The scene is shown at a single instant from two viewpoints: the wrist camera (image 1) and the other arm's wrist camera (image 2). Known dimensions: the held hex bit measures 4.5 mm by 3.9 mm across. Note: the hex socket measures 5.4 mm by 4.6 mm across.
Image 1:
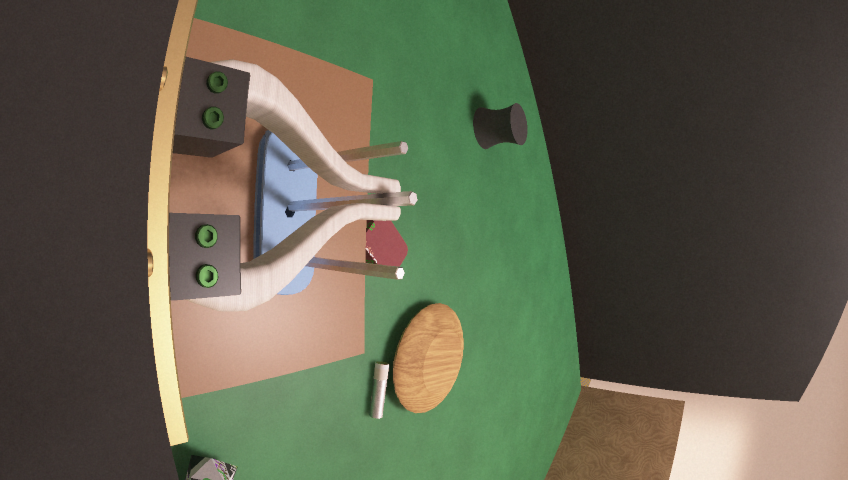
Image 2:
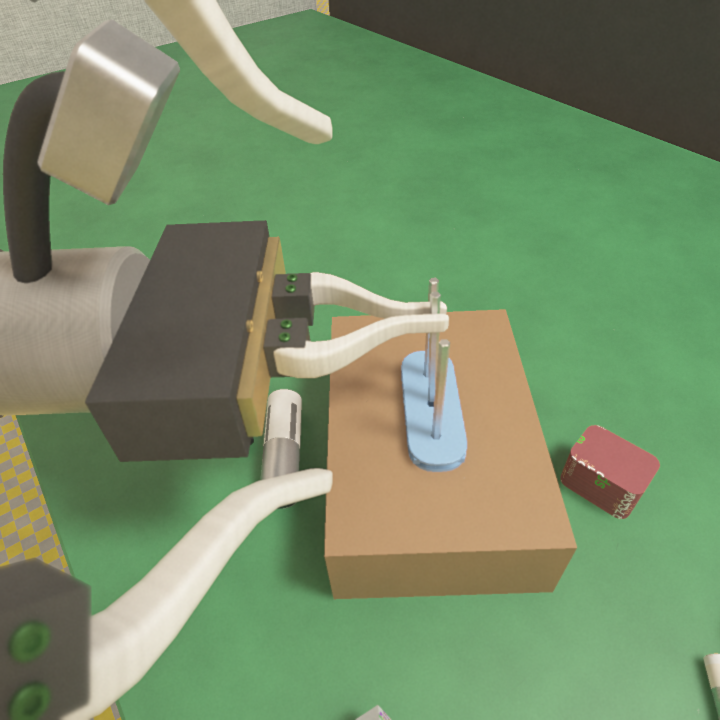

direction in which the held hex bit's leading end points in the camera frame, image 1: [-0.77, -0.02, 0.63]
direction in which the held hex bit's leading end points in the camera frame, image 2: [0.08, 0.70, 0.71]
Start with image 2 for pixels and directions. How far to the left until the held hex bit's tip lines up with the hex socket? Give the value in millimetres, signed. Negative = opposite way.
0
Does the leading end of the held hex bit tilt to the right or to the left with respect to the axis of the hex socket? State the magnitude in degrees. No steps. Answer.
right, 2°
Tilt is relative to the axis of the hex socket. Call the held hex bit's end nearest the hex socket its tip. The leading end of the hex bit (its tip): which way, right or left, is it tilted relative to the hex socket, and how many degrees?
Right, 2°
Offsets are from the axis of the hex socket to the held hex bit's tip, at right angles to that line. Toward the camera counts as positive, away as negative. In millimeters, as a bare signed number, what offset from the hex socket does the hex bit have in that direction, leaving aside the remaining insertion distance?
-2
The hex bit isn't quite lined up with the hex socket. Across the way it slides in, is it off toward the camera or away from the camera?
away
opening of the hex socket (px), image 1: (289, 212)
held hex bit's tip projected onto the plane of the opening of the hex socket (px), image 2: (432, 399)
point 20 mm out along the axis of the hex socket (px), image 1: (317, 211)
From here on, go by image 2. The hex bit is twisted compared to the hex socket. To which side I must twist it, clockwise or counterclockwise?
Counterclockwise
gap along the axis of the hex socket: 0 mm
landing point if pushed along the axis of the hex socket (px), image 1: (291, 206)
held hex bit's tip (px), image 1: (291, 206)
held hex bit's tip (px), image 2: (432, 399)
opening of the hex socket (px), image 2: (431, 403)
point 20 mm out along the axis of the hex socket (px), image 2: (433, 377)
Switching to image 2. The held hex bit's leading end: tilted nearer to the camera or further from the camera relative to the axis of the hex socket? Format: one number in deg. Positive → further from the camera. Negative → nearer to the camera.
-1
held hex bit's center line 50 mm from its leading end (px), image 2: (434, 327)
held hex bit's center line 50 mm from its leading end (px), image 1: (371, 200)
